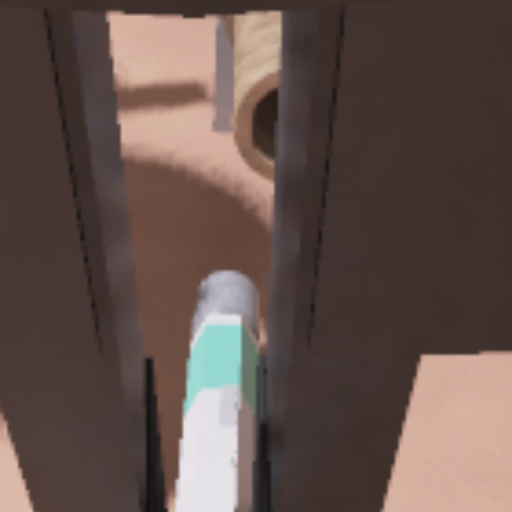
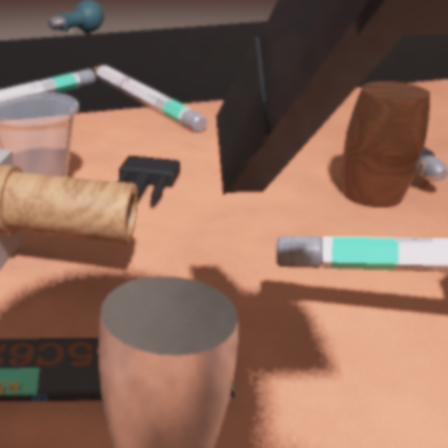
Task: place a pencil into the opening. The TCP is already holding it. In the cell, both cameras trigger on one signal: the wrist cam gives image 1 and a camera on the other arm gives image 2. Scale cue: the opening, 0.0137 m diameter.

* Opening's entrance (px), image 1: [293, 128]
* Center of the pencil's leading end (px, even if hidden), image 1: [227, 299]
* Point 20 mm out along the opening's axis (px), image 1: [296, 193]
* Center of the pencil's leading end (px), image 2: [276, 251]
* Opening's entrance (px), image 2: [131, 213]
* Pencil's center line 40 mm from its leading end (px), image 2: [426, 255]
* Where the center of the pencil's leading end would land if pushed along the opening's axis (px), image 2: [124, 233]
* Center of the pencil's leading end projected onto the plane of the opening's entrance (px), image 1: [229, 134]
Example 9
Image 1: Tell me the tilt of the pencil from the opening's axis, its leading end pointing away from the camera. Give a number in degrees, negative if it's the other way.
+7
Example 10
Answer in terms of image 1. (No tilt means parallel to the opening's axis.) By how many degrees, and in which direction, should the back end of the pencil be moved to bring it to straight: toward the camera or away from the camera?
7°, away from the camera
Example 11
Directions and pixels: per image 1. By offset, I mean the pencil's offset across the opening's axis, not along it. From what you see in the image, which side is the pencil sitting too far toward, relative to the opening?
The left
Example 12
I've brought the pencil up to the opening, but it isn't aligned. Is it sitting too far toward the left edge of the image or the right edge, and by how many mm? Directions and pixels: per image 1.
The left edge, 10.5 mm
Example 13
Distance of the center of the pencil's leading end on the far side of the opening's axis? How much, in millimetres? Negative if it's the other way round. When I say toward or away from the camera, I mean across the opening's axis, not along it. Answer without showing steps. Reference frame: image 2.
-8.3
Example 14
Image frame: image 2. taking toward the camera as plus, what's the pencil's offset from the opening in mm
+8.3 mm
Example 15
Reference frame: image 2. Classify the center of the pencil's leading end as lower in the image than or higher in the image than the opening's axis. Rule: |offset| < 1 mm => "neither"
Lower
